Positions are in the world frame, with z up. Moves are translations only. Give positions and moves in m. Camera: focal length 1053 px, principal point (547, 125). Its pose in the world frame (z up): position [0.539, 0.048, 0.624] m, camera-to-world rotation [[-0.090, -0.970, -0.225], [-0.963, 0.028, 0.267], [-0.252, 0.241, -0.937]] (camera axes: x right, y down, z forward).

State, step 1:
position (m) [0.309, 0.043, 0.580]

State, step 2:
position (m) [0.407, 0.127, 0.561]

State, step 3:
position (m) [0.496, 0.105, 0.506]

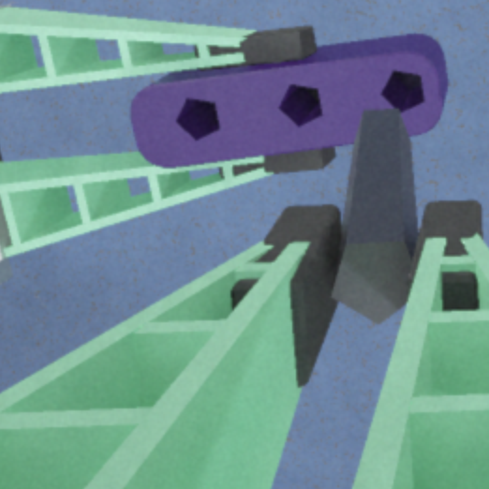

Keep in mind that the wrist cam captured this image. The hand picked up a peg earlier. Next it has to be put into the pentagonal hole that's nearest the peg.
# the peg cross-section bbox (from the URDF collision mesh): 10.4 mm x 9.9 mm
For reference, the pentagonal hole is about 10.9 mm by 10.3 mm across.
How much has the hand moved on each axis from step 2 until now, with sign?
[0.089, -0.022, -0.055]

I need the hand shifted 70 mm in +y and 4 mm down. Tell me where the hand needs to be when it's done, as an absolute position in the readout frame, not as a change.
[0.496, 0.175, 0.502]

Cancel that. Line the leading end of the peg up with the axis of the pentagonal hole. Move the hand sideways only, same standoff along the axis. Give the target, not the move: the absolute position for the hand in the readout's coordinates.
[0.492, 0.107, 0.506]
